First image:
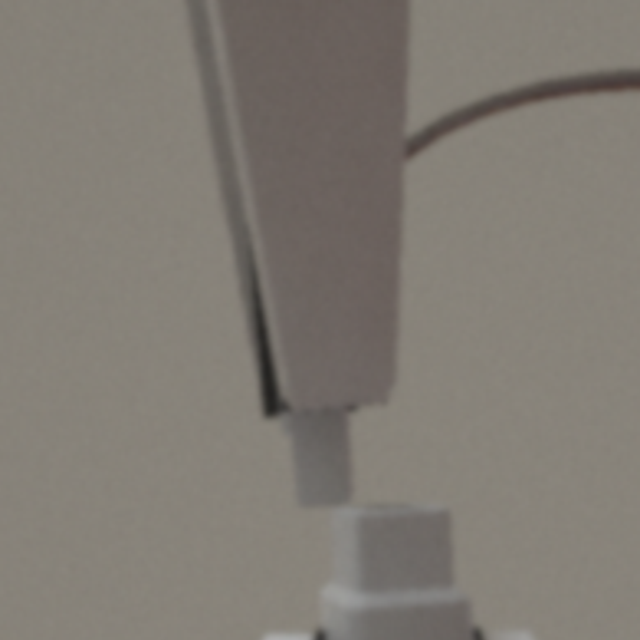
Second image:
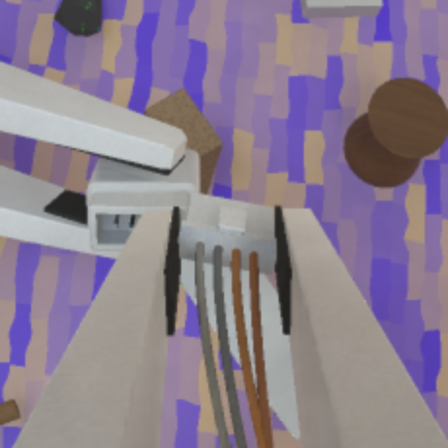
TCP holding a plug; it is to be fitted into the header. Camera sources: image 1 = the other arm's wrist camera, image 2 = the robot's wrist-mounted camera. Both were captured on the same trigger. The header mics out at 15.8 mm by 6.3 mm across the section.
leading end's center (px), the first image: (326, 501)
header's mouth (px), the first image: (386, 506)
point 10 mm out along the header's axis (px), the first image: (380, 404)
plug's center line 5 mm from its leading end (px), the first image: (323, 455)
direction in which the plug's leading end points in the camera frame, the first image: [0.07, 0.99, 0.11]
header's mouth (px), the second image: (138, 229)
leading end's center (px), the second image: (230, 213)
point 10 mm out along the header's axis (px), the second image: (134, 253)
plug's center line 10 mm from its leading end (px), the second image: (228, 234)
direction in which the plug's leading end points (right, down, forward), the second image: [0.02, -0.35, 0.94]
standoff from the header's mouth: 0.5 mm
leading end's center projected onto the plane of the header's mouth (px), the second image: (230, 212)
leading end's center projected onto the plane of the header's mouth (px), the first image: (327, 506)
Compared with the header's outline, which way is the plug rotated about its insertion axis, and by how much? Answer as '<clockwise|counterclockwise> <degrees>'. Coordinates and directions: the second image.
clockwise 10.1
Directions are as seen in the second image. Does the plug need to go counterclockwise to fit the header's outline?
Yes
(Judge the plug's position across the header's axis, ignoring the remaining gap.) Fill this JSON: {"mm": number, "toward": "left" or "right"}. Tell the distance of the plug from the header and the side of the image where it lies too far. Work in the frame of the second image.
{"mm": 16.5, "toward": "right"}
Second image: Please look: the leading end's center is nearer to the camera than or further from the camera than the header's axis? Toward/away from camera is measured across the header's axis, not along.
nearer
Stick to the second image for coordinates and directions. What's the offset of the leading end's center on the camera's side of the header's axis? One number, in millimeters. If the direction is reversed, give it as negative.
5.1
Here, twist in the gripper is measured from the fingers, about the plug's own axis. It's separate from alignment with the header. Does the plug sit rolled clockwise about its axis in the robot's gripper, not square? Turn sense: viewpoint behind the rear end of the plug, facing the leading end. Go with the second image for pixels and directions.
yes
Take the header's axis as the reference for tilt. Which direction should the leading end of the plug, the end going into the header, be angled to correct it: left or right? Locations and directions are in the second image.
left
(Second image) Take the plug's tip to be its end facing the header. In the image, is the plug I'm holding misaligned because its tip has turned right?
Yes
